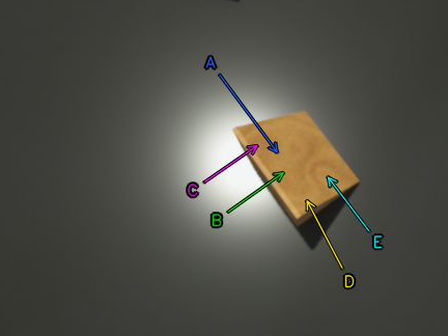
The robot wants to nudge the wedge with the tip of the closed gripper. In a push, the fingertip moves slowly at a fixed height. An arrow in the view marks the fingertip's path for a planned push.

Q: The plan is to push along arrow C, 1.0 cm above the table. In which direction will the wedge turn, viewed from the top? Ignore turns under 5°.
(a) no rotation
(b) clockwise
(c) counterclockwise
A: b
